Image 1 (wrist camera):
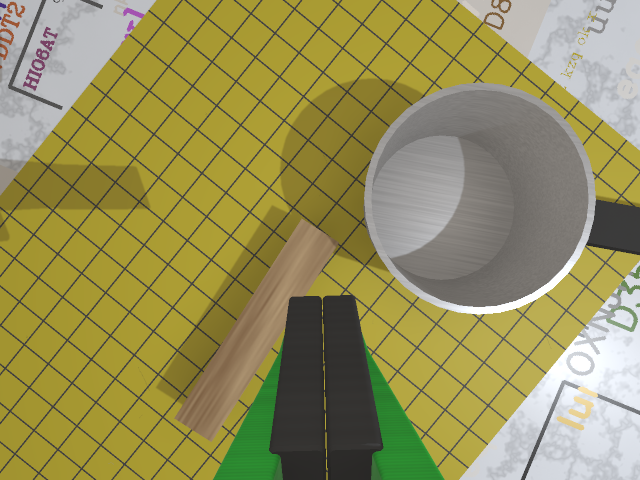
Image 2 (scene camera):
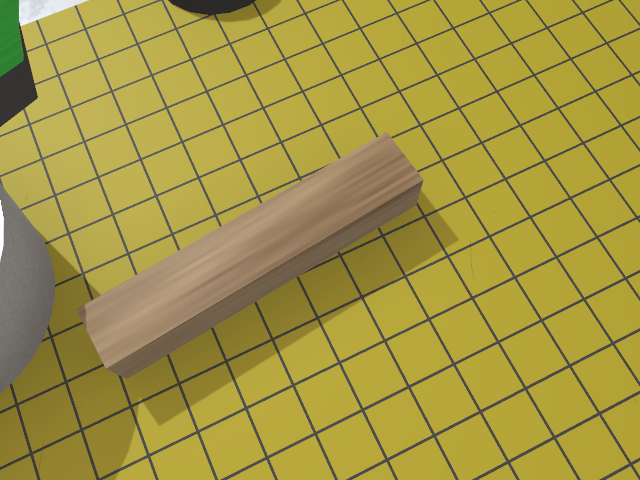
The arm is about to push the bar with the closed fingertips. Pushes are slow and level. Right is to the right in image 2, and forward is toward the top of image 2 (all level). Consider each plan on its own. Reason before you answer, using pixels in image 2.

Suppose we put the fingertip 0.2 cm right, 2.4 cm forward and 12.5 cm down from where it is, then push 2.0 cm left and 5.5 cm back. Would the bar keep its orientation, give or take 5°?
Center of mass: (259, 253)
Path: (152, 226) to (87, 361)
Looking along the push, its line passes 4.7 cm right of the center of mass.
Pushing on the right turns it counterclockwise.
Answer: No.

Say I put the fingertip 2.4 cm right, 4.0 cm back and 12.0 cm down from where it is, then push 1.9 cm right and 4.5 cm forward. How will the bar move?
Center of mass: (259, 253)
Path: (190, 381) to (248, 264)
Looking along the push, its line passes 0.1 cm left of the center of mass.
The fingertip meets that side 55° from head-on, so it slides along it, and the force ends up left of the center of mass.
That turns it clockwise.
Answer: It slides, and turns clockwise by about 20° (seen from above).

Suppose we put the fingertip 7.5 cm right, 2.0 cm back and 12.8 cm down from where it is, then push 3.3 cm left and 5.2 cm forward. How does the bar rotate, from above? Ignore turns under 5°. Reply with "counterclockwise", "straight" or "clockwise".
Center of mass: (259, 253)
Path: (328, 332) to (250, 210)
Looking along the push, its line passes 0.7 cm right of the center of mass.
Pushing on the right turns it counterclockwise.
Answer: counterclockwise

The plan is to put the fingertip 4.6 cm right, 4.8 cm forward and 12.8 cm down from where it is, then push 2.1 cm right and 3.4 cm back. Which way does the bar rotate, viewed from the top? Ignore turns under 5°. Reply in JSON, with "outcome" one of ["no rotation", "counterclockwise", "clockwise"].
Center of mass: (259, 253)
Path: (259, 176) to (308, 249)
Looking along the push, its line passes 1.8 cm left of the center of mass.
Pushing on the left turns it clockwise.
Answer: {"outcome": "clockwise"}

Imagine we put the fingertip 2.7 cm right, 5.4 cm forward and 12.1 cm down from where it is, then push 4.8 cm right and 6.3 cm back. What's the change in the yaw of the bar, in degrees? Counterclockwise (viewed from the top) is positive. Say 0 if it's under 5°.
Center of mass: (259, 253)
Path: (213, 156) to (327, 300)
Looking along the push, its line passes 1.0 cm left of the center of mass.
Pushing on the left turns it clockwise.
Answer: -41

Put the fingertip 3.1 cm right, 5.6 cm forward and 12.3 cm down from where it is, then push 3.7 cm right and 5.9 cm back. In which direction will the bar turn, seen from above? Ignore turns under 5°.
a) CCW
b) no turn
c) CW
Center of mass: (259, 253)
Path: (225, 154) to (311, 287)
Looking along the push, its line passes 1.0 cm left of the center of mass.
Pushing on the left turns it clockwise.
Answer: c

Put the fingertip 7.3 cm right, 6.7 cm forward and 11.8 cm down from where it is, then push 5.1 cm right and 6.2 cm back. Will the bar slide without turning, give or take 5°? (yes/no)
Center of mass: (259, 253)
Path: (322, 125) to (453, 263)
Looking along the push, its line passes 5.5 cm left of the center of mass.
Pushing on the left turns it clockwise.
Answer: no
